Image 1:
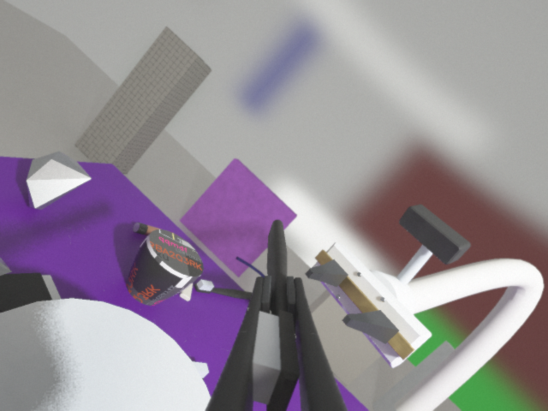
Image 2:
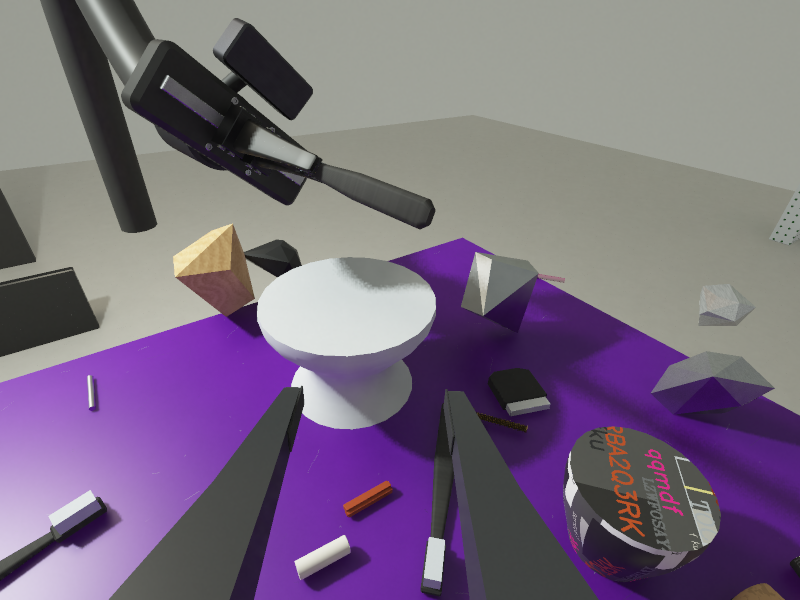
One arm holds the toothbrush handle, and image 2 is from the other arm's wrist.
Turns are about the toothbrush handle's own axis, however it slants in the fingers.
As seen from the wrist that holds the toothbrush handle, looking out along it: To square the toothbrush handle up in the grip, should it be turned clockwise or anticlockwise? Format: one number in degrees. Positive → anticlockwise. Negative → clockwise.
+17
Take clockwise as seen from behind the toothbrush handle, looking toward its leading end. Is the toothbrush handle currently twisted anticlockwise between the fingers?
no
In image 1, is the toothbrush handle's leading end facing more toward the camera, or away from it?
away
